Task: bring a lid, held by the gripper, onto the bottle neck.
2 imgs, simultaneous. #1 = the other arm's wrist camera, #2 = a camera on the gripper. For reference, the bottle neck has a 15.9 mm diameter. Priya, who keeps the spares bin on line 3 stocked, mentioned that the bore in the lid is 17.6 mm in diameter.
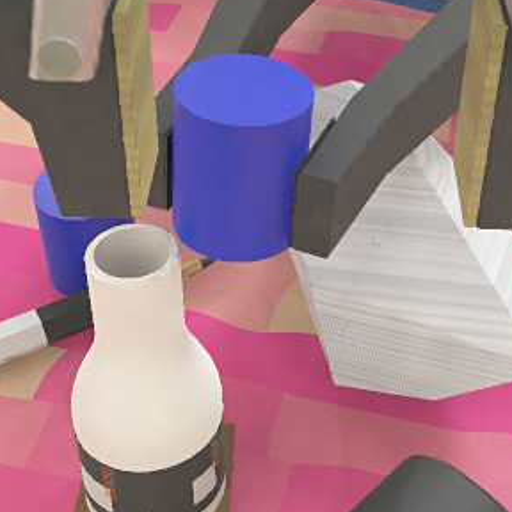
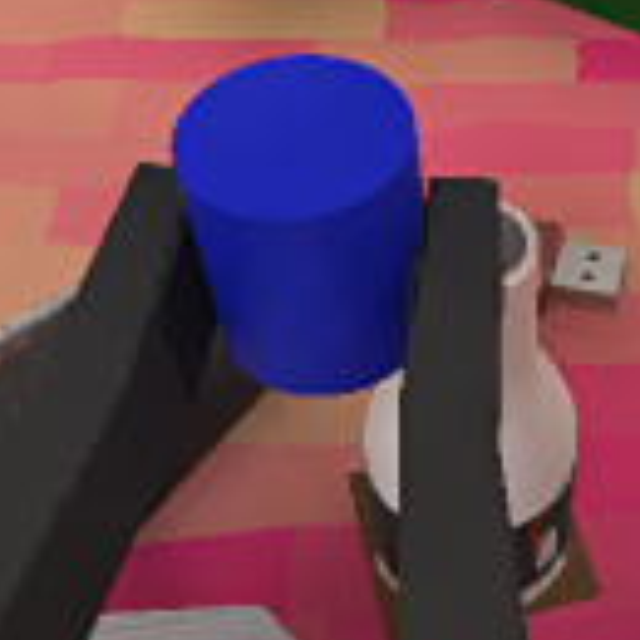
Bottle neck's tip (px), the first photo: [132, 252]
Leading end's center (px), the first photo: [237, 221]
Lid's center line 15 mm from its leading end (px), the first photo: [241, 150]
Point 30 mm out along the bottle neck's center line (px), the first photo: [116, 102]
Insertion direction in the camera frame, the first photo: [-0.02, 0.82, 0.58]
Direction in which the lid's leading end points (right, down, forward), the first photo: [-0.08, 0.83, 0.56]
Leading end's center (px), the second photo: [331, 314]
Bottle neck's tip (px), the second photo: [471, 242]
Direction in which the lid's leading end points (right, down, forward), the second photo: [-0.06, 0.67, 0.74]
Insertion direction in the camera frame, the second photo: [-0.11, 0.69, 0.71]
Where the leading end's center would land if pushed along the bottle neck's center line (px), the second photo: [332, 319]
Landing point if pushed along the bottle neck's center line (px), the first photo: [237, 225]
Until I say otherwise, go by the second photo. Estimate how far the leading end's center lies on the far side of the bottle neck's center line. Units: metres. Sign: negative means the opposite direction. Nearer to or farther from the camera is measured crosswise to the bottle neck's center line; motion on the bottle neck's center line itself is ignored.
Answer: -0.0105
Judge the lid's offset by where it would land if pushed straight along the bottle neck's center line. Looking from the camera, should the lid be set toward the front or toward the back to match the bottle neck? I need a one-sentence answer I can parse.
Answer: It should be set toward the back.
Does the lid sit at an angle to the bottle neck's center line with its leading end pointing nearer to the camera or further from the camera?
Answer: Further
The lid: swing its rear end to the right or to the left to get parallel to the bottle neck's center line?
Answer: Right
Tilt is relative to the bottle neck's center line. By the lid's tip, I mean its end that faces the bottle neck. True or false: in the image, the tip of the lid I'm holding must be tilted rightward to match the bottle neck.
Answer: False
